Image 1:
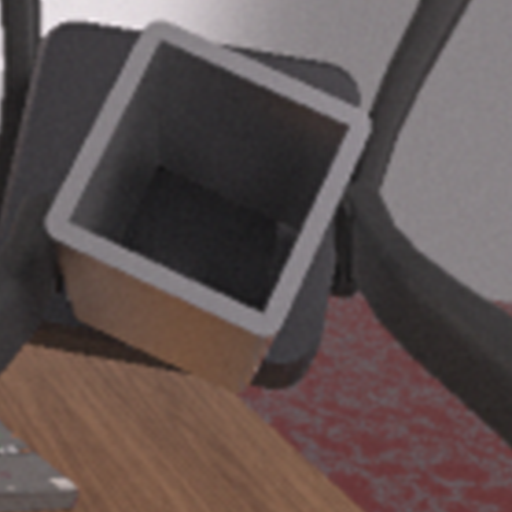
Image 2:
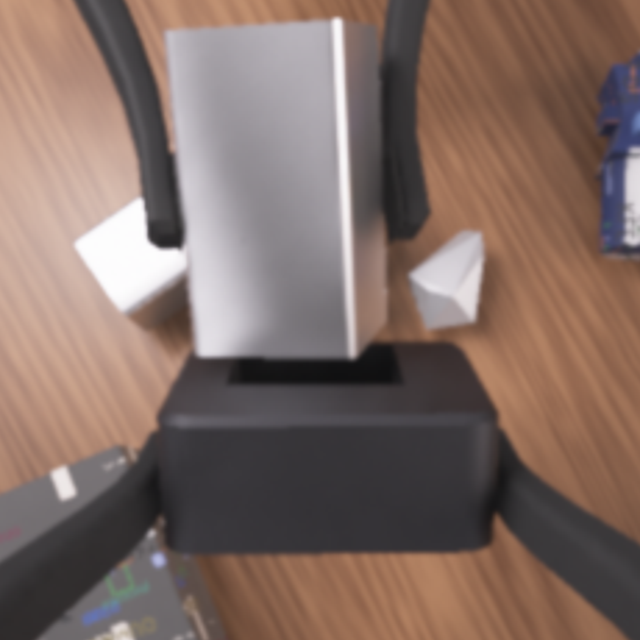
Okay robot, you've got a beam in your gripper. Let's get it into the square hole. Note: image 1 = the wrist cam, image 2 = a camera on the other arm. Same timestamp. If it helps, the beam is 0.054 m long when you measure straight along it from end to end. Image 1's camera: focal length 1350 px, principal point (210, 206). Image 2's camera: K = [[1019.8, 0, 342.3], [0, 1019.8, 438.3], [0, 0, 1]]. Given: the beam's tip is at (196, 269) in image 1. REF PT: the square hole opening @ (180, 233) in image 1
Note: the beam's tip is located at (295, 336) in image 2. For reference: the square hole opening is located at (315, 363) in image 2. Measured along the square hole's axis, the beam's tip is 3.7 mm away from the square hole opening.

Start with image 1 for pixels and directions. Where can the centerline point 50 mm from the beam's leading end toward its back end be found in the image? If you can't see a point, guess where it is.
(209, 181)

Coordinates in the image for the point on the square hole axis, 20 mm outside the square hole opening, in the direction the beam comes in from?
(176, 202)

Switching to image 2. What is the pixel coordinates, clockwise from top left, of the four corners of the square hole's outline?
(238, 344), (392, 343), (405, 384), (225, 385)

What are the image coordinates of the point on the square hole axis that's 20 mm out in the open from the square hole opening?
(314, 253)

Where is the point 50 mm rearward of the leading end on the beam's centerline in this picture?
(277, 51)

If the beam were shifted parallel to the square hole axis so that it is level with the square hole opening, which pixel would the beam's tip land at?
(295, 355)

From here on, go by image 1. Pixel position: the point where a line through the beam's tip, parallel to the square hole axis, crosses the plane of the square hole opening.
(196, 274)

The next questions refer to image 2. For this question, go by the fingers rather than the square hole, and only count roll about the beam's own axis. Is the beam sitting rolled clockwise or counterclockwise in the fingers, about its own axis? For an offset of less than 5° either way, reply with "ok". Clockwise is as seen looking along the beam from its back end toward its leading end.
clockwise

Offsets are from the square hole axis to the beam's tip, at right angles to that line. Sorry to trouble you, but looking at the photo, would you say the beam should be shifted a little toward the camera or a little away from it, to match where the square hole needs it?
toward

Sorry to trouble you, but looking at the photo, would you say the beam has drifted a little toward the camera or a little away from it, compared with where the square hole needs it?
away

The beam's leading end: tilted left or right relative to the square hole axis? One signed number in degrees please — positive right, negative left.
+2.7

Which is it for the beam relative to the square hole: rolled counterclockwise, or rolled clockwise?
clockwise

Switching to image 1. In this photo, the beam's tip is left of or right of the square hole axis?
right

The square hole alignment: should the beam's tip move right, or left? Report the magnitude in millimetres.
left, 2.7 mm
